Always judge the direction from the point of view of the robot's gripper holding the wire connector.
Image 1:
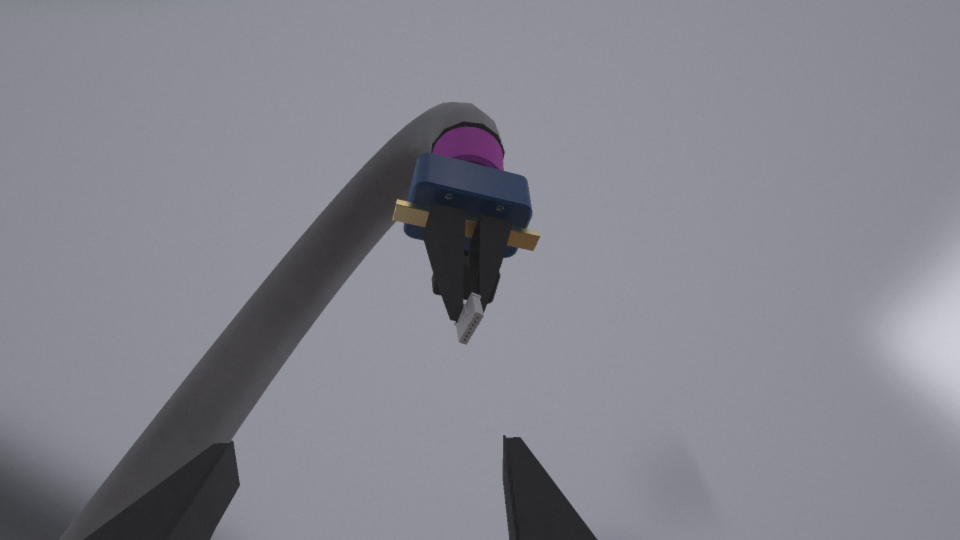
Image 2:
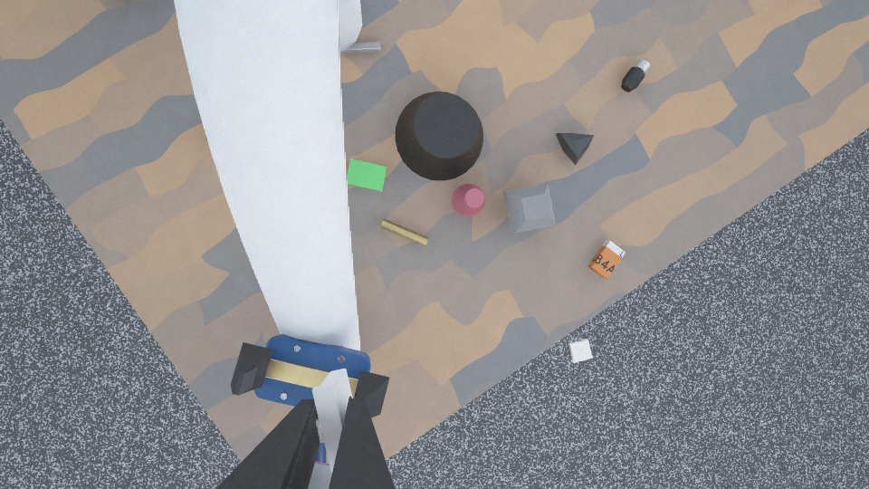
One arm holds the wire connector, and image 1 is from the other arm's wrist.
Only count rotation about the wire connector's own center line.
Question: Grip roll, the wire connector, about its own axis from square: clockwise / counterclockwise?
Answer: Counterclockwise
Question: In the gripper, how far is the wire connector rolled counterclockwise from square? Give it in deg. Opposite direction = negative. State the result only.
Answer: 12
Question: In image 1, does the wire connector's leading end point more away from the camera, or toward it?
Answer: Toward
